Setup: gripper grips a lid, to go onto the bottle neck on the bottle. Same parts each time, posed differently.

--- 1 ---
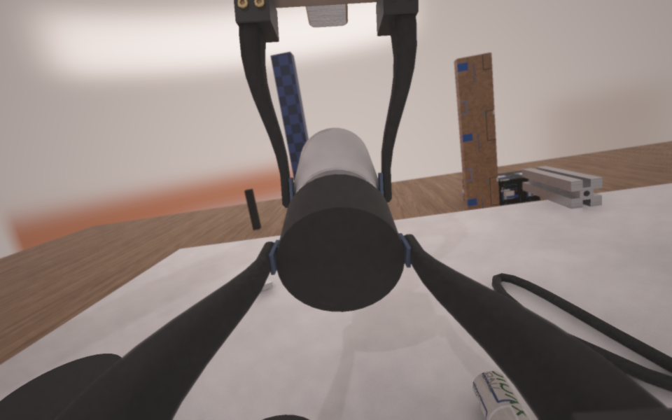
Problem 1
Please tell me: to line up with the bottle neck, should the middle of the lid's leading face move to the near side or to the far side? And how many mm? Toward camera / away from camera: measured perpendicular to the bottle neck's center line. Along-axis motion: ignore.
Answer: 0.0 mm

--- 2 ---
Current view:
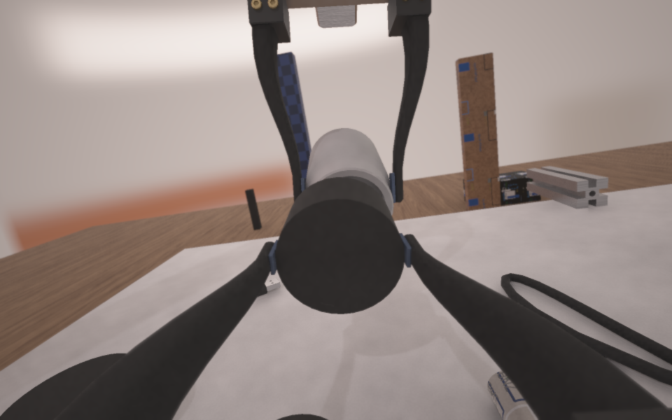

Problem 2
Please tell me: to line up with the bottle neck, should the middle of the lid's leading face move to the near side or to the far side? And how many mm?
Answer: 1.6 mm to the near side

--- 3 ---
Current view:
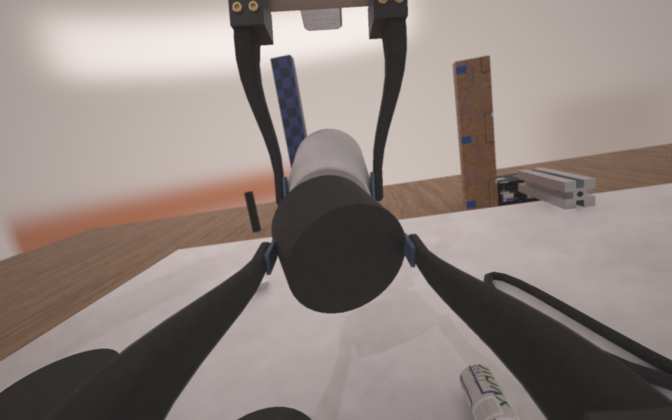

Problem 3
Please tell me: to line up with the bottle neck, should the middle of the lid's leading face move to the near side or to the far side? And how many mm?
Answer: 0.3 mm to the far side

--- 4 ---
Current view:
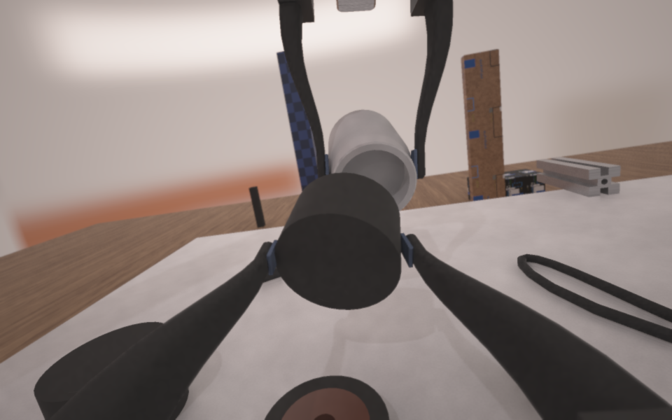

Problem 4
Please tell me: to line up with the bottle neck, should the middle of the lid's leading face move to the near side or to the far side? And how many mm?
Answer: 4.7 mm to the near side

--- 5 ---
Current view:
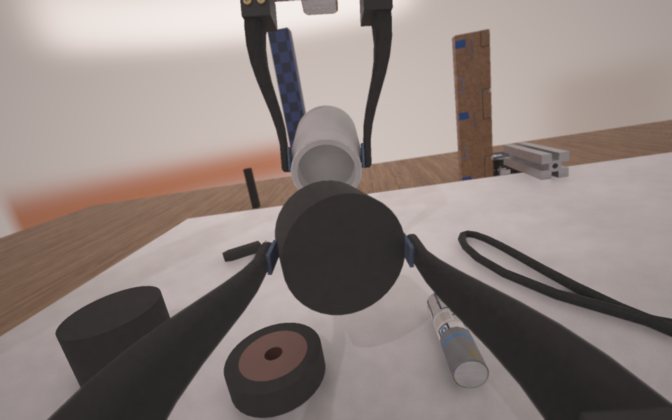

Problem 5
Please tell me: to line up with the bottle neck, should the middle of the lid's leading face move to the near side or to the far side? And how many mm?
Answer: 3.3 mm to the near side

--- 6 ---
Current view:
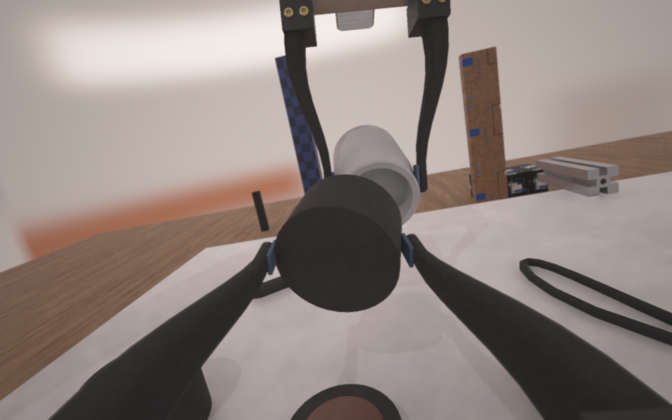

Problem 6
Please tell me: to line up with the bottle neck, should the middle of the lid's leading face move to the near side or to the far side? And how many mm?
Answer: 5.5 mm to the far side

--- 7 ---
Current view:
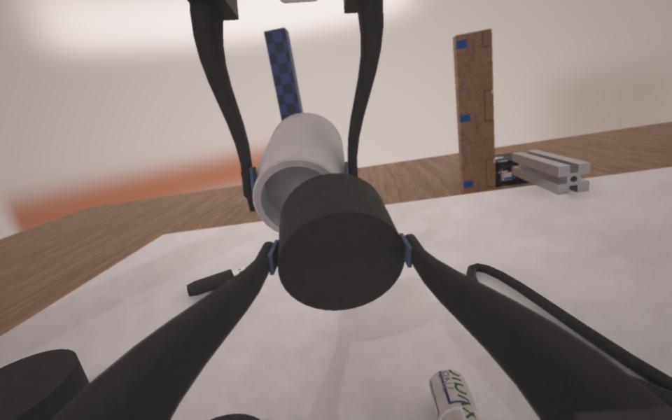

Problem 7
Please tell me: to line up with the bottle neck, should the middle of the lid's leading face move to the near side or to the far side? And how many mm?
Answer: 3.7 mm to the near side

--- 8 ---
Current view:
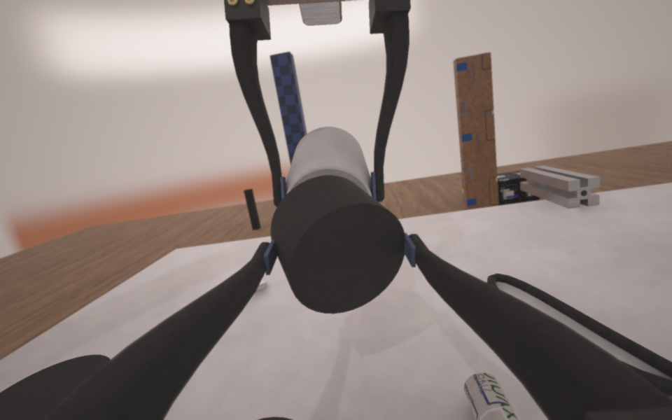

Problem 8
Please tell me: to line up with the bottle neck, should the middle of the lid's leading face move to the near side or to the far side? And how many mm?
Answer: 1.6 mm to the near side
